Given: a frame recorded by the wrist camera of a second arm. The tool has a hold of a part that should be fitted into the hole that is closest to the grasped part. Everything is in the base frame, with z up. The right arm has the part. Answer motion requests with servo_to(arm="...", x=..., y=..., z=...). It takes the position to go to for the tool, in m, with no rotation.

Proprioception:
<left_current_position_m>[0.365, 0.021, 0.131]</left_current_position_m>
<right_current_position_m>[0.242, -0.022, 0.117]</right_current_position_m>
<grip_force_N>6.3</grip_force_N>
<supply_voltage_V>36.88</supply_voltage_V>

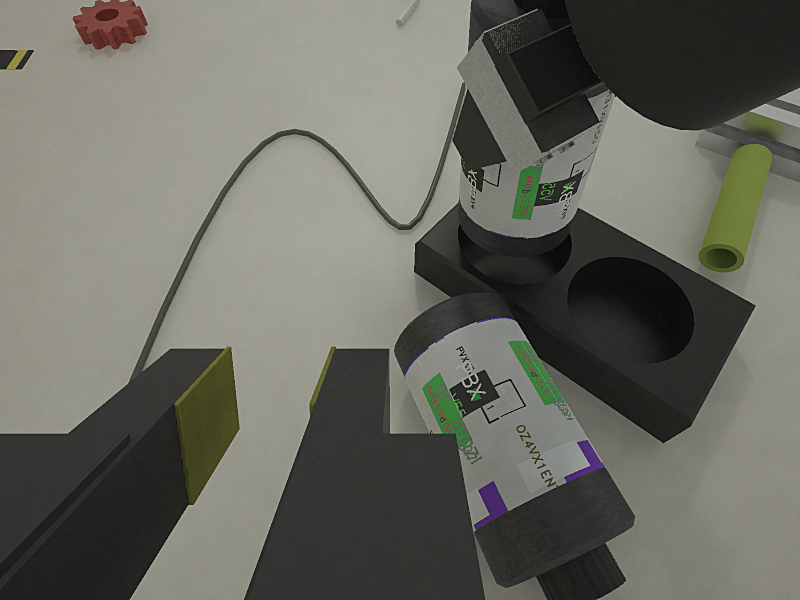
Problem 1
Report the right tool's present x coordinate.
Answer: 0.242 m
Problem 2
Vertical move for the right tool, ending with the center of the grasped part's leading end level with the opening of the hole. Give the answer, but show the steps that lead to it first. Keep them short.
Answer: Now at [0.242, -0.022, 0.117]
Move by [0.000, 0.000, -0.011]
x: 0.242 + 0.000 = 0.242
y: -0.022 + 0.000 = -0.022
z: 0.117 - 0.011 = 0.106
So: servo_to(arm="right", x=0.242, y=-0.022, z=0.106)
